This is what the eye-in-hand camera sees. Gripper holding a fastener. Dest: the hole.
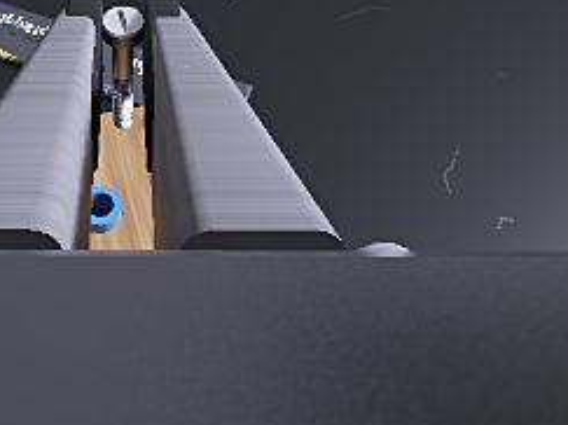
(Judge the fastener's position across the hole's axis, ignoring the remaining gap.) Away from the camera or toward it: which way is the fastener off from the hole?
away
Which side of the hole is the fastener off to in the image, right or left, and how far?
Right, 5 mm
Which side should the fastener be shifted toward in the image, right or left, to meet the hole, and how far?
Left, 5 mm
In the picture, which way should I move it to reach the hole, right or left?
left
